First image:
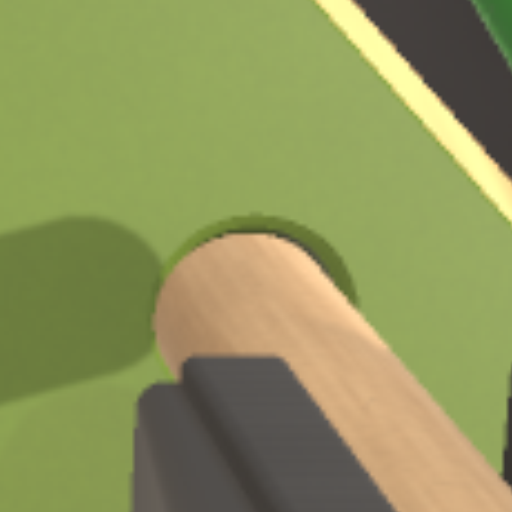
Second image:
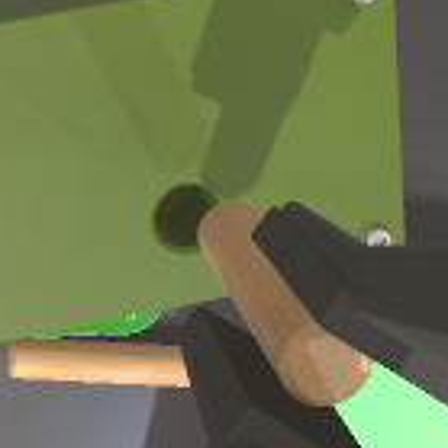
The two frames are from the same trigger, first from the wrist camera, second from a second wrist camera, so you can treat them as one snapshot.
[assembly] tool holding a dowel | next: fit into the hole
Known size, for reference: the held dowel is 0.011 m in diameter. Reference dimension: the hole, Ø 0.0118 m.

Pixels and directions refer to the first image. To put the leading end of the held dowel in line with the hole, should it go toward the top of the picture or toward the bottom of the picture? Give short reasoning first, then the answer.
Tip at [239, 312], hole at [253, 317]
Gap along the axis ≈ 10.4 mm
Pushed straight in, it lands at [208, 282]
Its miss has a component of 34.8 px toward the top of the picture
Scale that way ≈ 14.85 px/mm
Offset = 34.8 / 14.85 = 2.3 mm
Answer: Down
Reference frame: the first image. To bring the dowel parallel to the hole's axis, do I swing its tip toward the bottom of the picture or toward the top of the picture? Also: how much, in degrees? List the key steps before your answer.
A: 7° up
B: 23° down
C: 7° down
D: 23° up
Tip at [239, 312]
10 mm back along its center line: [277, 364]
If it were straight, that would be at [272, 344]
The difference has a component of 19.6 px toward the bottom of the picture
At about 16.69 px/mm, that's 19.6 / 16.69 = 1.2 mm
Its rear end leans asin(1.2 / 10) = 7° that way, so its tip points toward the top of the picture
Answer: C
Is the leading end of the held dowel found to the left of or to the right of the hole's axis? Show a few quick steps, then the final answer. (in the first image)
Tip at [239, 312], hole at [253, 317]
Gap along the axis ≈ 10.4 mm
Pushed straight in, it lands at [208, 282]
Its miss has a component of 46.0 px left
Scale that way ≈ 15.32 px/mm
Offset = 46.0 / 15.32 = 3.0 mm
Answer: Left
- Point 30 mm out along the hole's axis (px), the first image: [362, 422]
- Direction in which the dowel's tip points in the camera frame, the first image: [0.00, -0.26, 0.97]
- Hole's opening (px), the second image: [189, 217]
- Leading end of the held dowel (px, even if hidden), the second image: [230, 230]
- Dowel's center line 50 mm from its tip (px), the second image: [325, 363]
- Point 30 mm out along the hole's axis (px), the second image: [250, 286]
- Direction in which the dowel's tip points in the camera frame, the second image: [0.00, -0.26, 0.97]
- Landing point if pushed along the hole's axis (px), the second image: [209, 210]
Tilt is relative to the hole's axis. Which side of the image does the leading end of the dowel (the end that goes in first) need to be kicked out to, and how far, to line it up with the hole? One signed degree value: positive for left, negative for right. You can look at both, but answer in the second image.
7°
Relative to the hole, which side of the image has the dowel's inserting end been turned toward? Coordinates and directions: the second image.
Right
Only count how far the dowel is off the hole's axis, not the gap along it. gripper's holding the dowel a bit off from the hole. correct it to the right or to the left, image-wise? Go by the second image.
to the left
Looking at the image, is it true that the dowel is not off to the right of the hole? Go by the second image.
No
